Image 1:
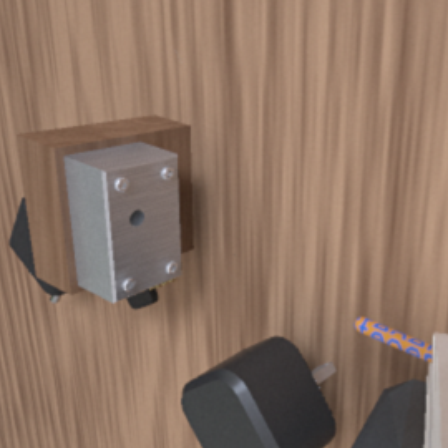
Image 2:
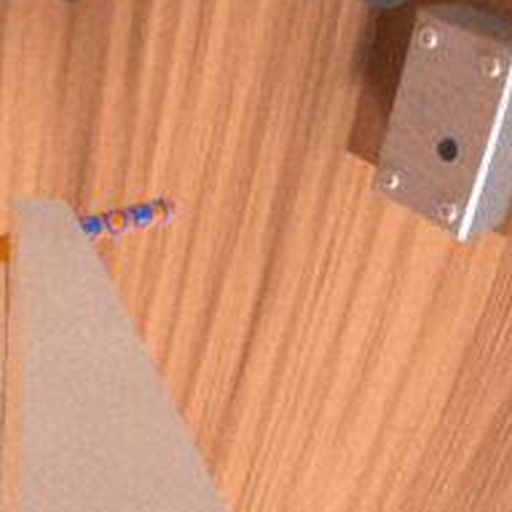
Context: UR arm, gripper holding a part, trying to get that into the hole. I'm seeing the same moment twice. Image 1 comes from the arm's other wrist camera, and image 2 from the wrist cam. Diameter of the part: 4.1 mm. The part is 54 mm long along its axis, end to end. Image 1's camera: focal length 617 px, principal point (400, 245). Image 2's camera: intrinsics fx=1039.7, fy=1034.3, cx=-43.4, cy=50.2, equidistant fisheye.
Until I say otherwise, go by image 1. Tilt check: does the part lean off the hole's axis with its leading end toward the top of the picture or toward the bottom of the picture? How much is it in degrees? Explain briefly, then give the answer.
Leading end at (355, 322)
20 mm back along its center line: (419, 349)
If it were straight, that would be at (419, 349)
The difference has a component of 0.0 px toward the bottom of the picture
At about 3.94 px/mm, that's 0.0 / 3.94 = 0.0 mm
Its back end leans asin(0.0 / 20) = 0° that way
Answer: 0°
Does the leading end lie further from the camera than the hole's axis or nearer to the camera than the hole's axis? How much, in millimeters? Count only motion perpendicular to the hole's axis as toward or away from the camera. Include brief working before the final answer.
Image 1: leading end at (355, 322), hole at (137, 218)
Image 2: leading end at (172, 208), hole at (447, 149)
Let g be the gap along the axis, d the offset away from image 1's camera, and s the offset downward in image 1
s ≈ 3.4 mm
In image 1 it looks 60.7 mm out along the axis: 0.66 g + 0.75 d - 0.01 s = 60.7
In image 2 it looks -3.2 mm across the axis (down is positive): -0.95 d - 0.3 s = -3.2
Solving: g = 89.4 mm, d = 2.3 mm
Answer: further, 2.3 mm
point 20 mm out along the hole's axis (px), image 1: (179, 235)
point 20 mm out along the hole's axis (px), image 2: (399, 164)
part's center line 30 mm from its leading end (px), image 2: (25, 243)
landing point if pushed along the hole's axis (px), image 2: (452, 133)
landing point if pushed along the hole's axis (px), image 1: (137, 229)
